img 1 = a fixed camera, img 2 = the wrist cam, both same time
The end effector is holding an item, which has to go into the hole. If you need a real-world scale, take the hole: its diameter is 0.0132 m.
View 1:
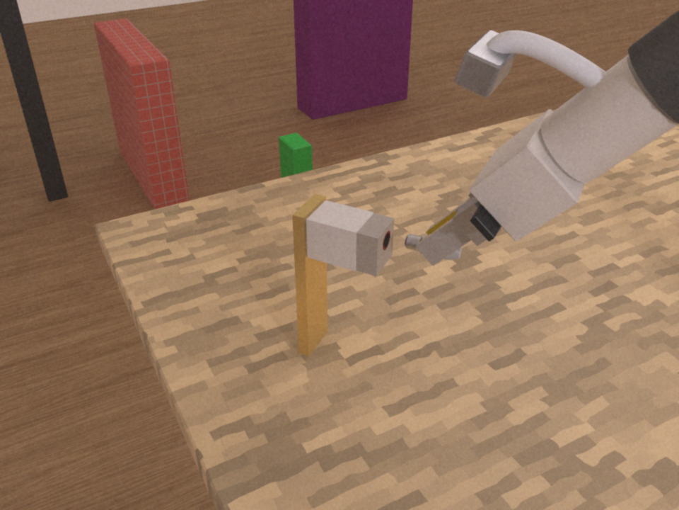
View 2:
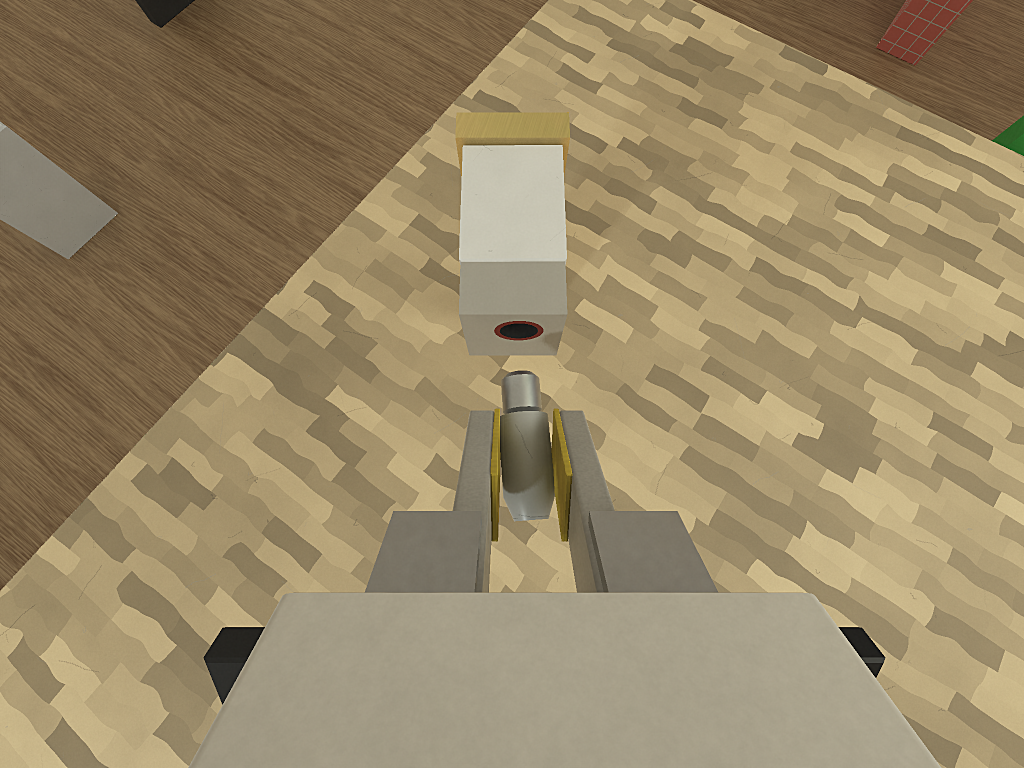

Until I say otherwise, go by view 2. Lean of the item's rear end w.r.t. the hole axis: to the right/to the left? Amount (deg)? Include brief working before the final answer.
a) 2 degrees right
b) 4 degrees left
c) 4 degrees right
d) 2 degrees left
Tip at [519, 374]
30 mm back along its center line: [527, 467]
If it were straight, that would be at [520, 468]
The difference has a component of 7.0 px to the right
At about 3.27 px/mm, that's 7.0 / 3.27 = 2.1 mm
Its rear end leans asin(2.1 / 30) = 4° that way, so its tip points to the left
Answer: c

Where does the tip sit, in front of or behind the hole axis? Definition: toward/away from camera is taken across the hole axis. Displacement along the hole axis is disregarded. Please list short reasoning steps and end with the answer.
View 2: tip at [519, 374], hole at [518, 331]
View 1: tip at [406, 240], hole at [386, 240]
Let g be the gap along the axis, d the offset away from view 2's camera, and s the offset to the right in view 2
s ≈ 0.2 mm
In view 2 it looks 14.0 mm out along the axis: 0.92 g + 0.39 d = 14.0
In view 1 it looks -3.9 mm across the axis (down is positive): 0.8 d - 0.59 s = -3.9
Solving: g = 17.2 mm, d = -4.7 mm
Answer: in front
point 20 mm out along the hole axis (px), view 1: [408, 246]
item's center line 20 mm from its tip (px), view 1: [429, 245]
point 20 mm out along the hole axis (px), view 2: [519, 386]
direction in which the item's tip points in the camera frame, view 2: [-0.07, -0.96, 0.28]
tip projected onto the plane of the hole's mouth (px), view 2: [519, 325]
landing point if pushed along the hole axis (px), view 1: [386, 235]

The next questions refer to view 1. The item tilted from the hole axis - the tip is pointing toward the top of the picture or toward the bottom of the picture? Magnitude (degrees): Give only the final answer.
2 degrees down
